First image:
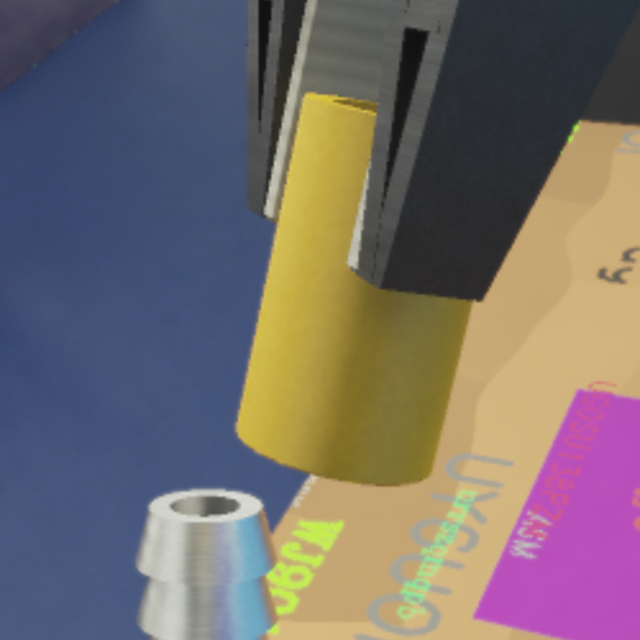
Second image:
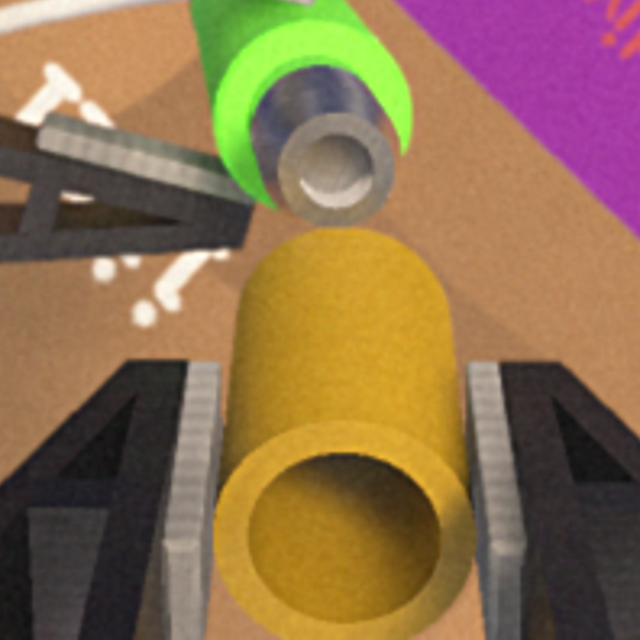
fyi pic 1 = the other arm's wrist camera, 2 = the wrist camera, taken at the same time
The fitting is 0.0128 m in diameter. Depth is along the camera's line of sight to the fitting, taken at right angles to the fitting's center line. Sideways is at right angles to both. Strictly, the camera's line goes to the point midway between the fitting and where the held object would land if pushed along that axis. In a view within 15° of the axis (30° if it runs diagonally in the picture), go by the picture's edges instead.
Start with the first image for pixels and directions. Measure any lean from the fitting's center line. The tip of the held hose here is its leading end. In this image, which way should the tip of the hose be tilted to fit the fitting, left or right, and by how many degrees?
Right, 12 degrees

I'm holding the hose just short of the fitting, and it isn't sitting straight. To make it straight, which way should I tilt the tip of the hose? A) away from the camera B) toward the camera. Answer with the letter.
B

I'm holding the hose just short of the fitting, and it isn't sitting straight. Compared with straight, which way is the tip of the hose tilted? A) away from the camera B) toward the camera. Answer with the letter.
A

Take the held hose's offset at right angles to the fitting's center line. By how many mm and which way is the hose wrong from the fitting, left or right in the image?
11.4 mm right

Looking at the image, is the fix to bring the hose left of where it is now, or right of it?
The fix is to bring it left.

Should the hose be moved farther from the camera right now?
No

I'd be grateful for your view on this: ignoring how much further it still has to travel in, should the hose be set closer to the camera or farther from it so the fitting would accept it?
closer
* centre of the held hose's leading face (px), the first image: (333, 450)
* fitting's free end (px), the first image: (205, 505)
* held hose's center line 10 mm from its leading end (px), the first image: (357, 344)
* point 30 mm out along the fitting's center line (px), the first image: (200, 165)
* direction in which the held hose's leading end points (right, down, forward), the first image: [-0.18, 0.95, 0.26]
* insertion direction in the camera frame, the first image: [0.02, 0.98, 0.21]
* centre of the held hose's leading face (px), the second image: (342, 324)
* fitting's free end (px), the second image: (336, 170)
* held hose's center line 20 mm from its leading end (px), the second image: (343, 454)
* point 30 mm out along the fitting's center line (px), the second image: (382, 268)
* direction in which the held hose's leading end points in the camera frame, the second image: [0.04, -0.24, 0.97]
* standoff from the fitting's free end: 4.0 mm
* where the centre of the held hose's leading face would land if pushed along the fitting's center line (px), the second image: (337, 310)
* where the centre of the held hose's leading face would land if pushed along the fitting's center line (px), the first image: (333, 492)

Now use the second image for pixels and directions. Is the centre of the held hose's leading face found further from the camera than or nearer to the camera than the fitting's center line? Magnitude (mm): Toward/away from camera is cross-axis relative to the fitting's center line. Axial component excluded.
11.3 mm further

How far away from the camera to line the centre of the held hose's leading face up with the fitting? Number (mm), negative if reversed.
-11.3
